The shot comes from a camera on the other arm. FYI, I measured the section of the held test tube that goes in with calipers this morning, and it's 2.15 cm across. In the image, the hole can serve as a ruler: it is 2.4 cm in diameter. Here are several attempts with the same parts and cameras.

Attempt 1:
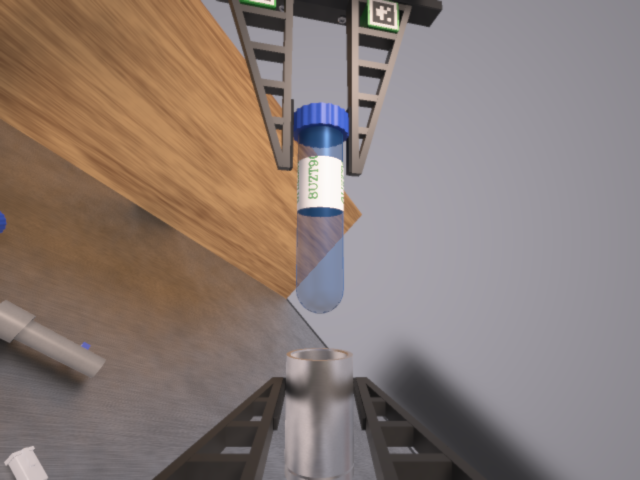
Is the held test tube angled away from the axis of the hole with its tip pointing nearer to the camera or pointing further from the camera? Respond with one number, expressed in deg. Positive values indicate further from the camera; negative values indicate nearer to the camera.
0
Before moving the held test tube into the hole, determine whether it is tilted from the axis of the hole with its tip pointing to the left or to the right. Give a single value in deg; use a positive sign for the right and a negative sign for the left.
0
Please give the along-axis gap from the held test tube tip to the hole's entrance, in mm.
17.3 mm

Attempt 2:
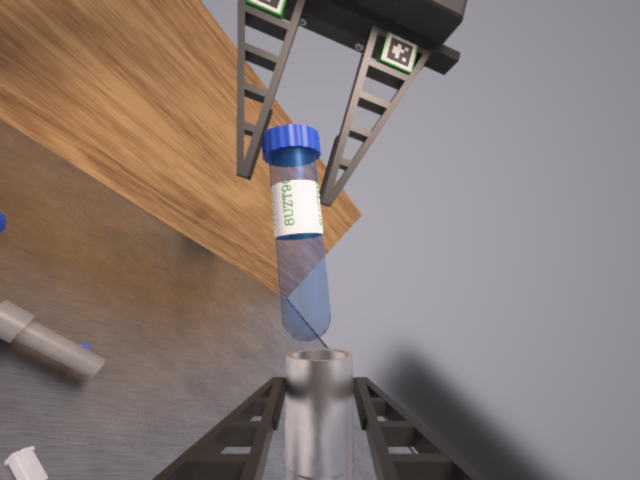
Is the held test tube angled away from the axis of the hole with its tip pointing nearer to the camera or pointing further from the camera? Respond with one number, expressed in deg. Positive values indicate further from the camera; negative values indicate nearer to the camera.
1
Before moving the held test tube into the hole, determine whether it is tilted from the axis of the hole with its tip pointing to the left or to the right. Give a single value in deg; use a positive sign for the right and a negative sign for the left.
6
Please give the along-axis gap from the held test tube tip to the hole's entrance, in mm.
5.7 mm

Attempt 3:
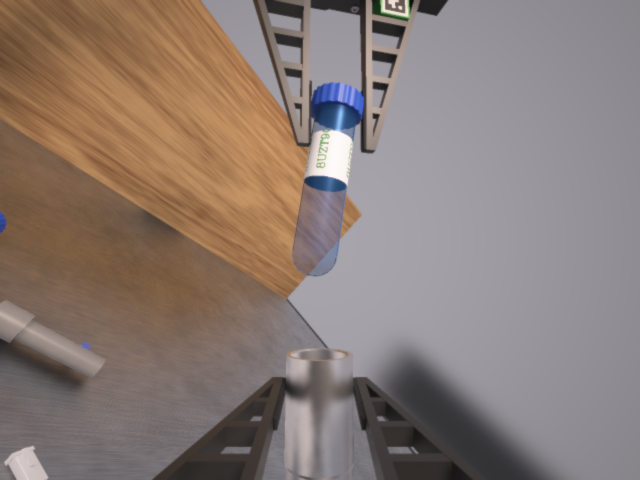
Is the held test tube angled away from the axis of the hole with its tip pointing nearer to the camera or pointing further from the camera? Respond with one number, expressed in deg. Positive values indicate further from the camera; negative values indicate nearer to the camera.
-2
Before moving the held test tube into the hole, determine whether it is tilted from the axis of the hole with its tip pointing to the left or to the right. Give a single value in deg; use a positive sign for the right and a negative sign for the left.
-8
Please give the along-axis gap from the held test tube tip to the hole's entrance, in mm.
34.0 mm
